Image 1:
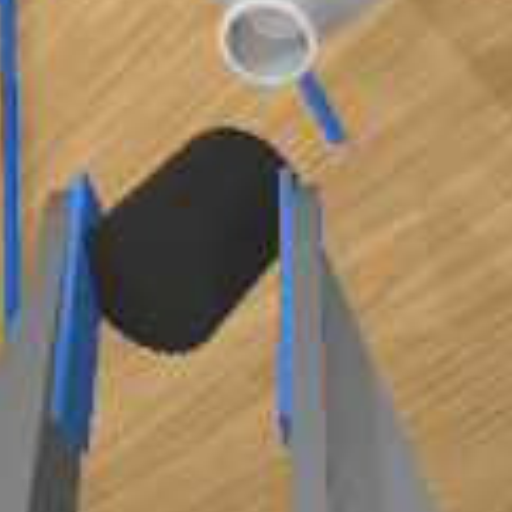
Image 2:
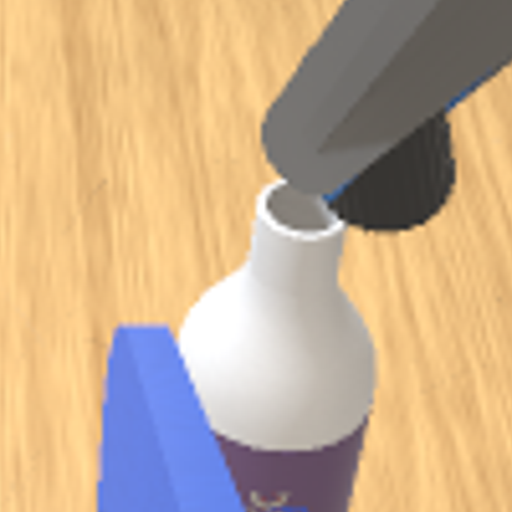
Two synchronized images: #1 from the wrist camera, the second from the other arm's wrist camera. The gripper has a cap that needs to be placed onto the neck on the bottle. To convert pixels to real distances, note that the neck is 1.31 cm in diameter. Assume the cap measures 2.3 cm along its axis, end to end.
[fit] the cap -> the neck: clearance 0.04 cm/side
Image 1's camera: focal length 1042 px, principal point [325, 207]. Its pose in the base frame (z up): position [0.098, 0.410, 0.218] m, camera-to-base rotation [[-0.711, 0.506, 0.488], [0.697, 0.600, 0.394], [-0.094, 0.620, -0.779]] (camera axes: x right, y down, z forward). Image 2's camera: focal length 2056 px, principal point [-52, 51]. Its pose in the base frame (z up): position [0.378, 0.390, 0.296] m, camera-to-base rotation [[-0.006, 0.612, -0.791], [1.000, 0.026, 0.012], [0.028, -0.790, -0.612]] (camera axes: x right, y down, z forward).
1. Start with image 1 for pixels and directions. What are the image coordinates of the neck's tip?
[267, 43]
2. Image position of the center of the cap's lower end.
[241, 189]
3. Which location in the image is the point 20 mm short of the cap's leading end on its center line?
[157, 276]
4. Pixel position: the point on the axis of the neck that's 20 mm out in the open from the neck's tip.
[243, 129]
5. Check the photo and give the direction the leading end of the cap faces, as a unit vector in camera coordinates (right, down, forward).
[0.41, -0.50, 0.76]
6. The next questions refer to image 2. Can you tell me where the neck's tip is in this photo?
[303, 207]
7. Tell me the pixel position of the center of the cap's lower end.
[387, 178]
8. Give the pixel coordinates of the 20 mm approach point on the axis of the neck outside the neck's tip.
[323, 98]
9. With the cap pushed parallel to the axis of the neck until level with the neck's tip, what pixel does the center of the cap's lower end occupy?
[370, 258]
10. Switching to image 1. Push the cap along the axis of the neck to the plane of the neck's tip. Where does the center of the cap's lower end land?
[258, 125]
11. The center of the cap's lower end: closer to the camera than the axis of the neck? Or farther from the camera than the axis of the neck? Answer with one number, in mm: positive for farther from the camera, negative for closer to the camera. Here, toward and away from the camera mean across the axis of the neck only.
+12.9
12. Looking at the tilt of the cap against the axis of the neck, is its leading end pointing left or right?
Right
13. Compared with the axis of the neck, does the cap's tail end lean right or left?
Left
